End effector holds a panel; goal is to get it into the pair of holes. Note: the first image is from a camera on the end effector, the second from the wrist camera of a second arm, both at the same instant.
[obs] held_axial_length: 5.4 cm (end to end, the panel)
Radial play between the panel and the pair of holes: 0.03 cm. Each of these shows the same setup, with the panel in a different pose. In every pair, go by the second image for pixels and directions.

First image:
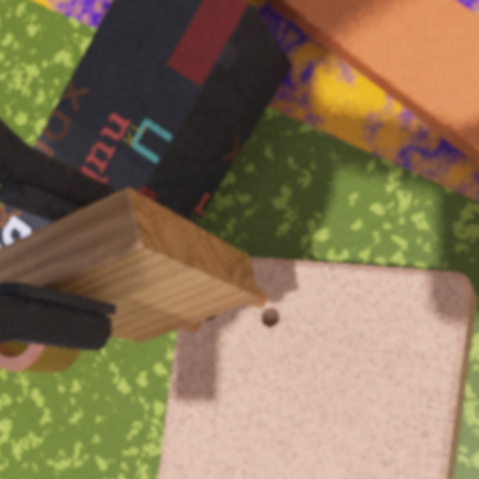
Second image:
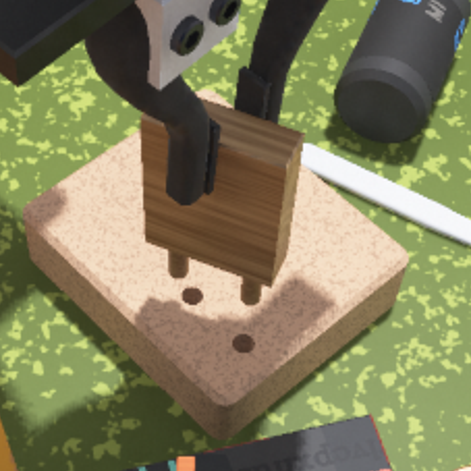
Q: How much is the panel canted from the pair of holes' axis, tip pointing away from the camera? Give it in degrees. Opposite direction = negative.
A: 1

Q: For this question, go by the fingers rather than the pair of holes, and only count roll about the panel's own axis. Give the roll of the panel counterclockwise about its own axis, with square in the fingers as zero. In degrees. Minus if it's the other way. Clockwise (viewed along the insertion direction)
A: 19

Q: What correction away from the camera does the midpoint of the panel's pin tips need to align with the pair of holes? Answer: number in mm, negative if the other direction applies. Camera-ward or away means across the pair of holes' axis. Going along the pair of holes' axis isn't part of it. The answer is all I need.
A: -2

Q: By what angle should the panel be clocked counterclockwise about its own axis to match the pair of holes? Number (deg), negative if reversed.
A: -24
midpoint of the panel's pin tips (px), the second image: [214, 285]

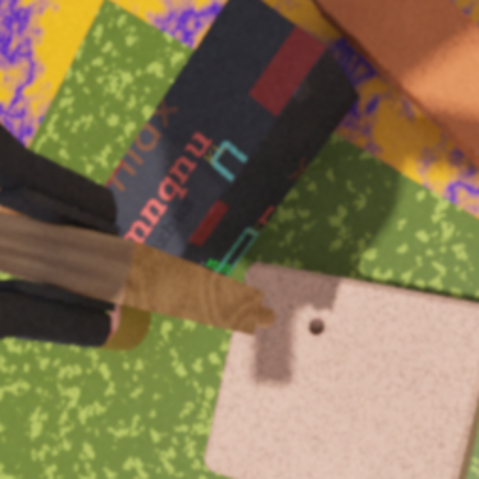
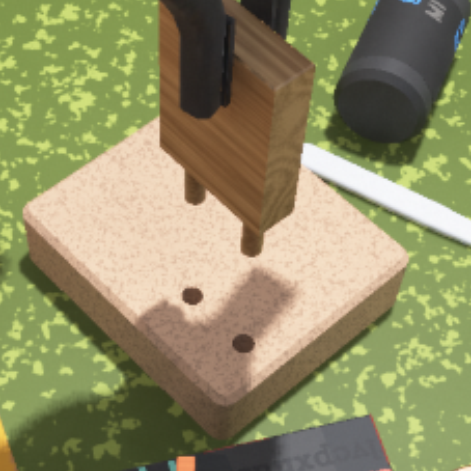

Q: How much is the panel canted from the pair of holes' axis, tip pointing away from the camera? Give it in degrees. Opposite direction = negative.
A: 0

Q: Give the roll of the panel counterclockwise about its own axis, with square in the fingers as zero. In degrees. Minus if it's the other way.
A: -13

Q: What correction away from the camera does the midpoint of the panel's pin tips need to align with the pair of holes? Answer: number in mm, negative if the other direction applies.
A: -3

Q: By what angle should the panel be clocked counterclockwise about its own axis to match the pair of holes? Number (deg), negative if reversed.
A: 1
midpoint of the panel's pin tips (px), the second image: [222, 223]

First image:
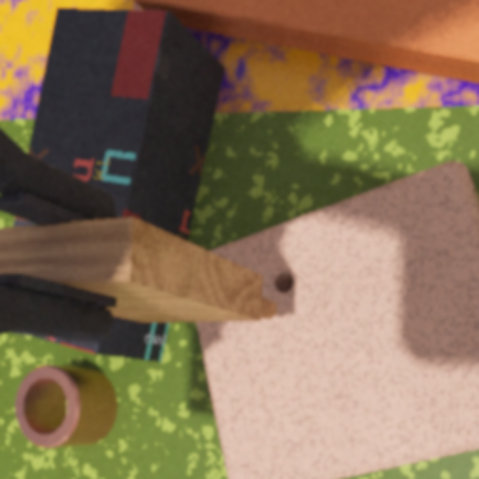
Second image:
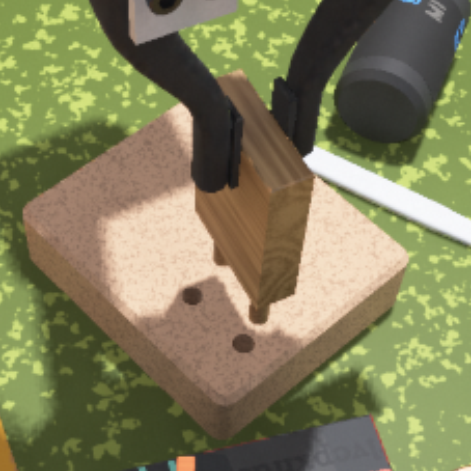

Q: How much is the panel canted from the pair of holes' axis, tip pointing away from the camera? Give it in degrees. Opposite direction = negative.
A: 0

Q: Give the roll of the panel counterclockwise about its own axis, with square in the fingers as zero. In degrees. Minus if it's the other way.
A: 0

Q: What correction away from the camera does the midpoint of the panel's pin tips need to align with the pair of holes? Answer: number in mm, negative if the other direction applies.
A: -3

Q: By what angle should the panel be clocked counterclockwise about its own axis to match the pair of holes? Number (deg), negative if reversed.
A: 16
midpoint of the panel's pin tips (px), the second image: [240, 288]

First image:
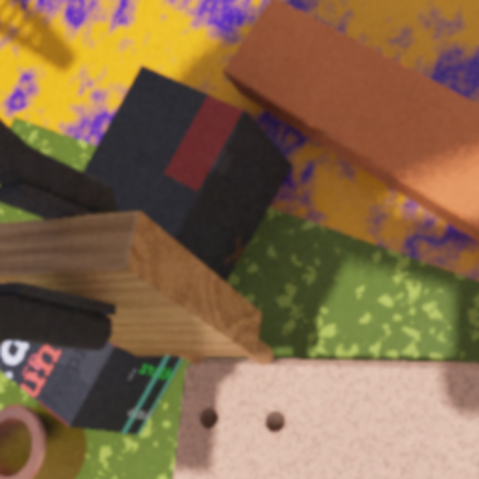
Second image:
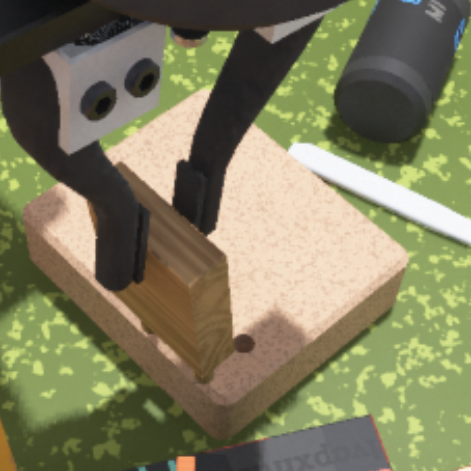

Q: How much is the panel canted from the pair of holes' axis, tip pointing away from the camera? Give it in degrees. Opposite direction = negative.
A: 5

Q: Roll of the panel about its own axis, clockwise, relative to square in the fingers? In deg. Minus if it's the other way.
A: 0

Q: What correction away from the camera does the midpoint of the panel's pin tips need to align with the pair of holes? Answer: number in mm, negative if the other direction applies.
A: 12

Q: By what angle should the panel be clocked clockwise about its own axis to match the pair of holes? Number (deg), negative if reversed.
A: 0
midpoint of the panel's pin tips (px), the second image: [177, 350]

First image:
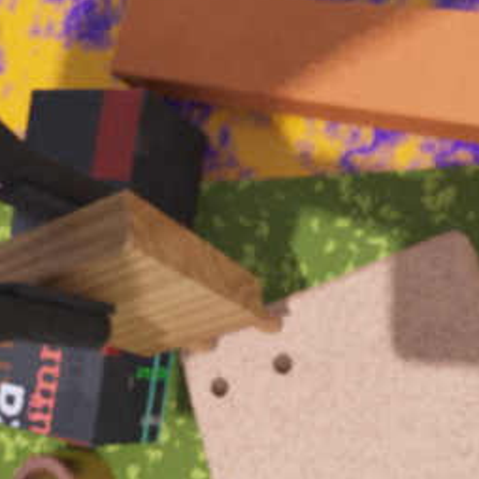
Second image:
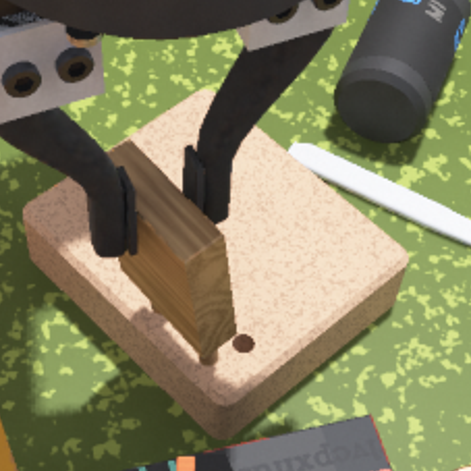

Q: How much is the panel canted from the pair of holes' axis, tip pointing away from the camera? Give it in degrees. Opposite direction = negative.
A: 5

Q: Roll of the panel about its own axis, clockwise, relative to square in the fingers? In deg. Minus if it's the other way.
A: -15

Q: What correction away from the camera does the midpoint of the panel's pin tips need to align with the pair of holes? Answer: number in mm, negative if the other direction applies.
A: 6

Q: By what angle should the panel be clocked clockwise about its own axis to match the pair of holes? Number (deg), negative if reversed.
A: -4
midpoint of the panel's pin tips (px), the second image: [184, 332]

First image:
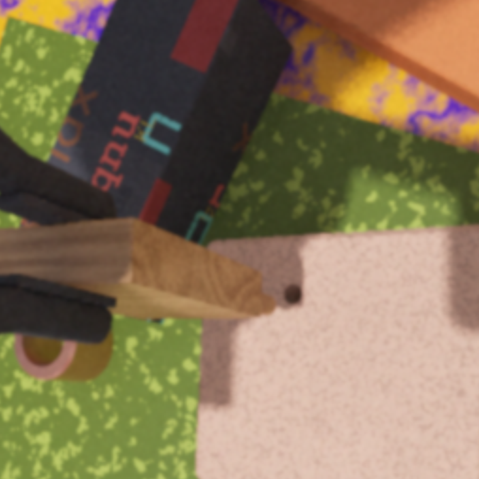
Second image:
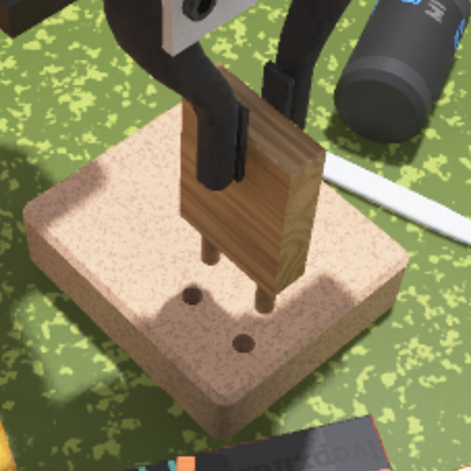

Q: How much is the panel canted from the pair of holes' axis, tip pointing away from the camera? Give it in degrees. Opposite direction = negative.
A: 0

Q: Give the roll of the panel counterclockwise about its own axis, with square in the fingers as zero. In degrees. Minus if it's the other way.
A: 0

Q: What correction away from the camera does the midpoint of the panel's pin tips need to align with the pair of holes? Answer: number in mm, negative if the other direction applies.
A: -3

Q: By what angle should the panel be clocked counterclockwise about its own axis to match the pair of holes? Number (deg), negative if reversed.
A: 0
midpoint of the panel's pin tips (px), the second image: [236, 282]
